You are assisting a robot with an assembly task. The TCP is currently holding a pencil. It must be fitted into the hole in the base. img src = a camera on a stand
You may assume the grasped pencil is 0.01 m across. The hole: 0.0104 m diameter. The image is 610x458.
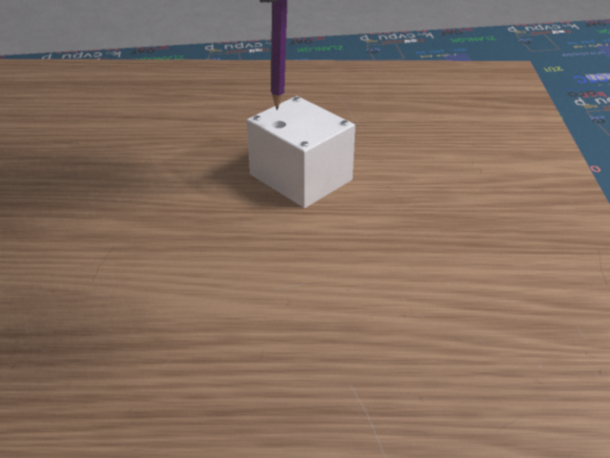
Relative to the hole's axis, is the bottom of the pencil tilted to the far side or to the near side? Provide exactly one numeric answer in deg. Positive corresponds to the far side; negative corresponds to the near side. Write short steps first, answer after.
Bottom at (277, 109)
50 mm back along its center line: (278, 44)
If it were straight, that would be at (274, 41)
The difference has a component of 2.5 px to the near side
At about 0.65 px/mm, that's 2.5 / 0.65 = 3.8 mm
Its back end leans asin(3.8 / 50) = 4° that way, so its bottom points to the far side
Answer: 4

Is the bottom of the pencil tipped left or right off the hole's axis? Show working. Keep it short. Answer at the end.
Bottom at (277, 109)
50 mm back along its center line: (278, 44)
If it were straight, that would be at (274, 41)
The difference has a component of 3.6 px right
At about 1.55 px/mm, that's 3.6 / 1.55 = 2.3 mm
Its back end leans asin(2.3 / 50) = 3° that way, so its bottom points left
Answer: Left

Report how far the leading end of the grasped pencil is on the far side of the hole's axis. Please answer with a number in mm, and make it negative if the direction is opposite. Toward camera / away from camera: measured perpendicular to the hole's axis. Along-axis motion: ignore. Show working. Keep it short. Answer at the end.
Bottom at (277, 109), hole at (278, 124)
Gap along the axis ≈ 12.5 mm
Pushed straight in, it lands at (277, 125)
Its miss has a component of 1.1 px to the near side
Scale that way ≈ 0.73 px/mm
Offset = 1.1 / 0.73 = 1.5 mm
Answer: -1.5

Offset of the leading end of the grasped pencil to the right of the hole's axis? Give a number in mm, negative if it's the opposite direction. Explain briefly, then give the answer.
Bottom at (277, 109), hole at (278, 124)
Gap along the axis ≈ 12.5 mm
Pushed straight in, it lands at (277, 125)
Its miss has a component of 1.5 px left
Scale that way ≈ 1.42 px/mm
Offset = 1.5 / 1.42 = 1.1 mm
Answer: -1.1

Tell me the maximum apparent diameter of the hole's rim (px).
15 px

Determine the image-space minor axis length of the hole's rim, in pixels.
8 px

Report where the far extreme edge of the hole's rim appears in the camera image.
(278, 120)

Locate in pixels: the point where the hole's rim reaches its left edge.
(271, 124)

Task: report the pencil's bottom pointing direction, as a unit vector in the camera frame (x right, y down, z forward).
[-0.05, 0.72, 0.69]

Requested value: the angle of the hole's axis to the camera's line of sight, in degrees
59°
